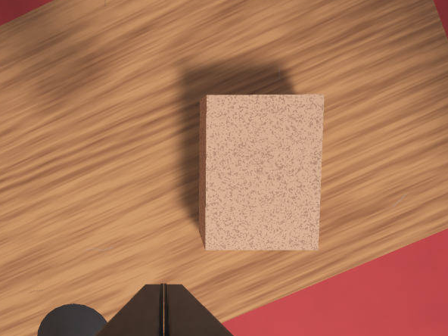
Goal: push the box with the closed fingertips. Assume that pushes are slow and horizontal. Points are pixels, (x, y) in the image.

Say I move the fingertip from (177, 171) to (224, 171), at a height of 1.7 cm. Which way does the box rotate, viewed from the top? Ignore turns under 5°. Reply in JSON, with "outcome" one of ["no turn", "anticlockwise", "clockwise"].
{"outcome": "no turn"}
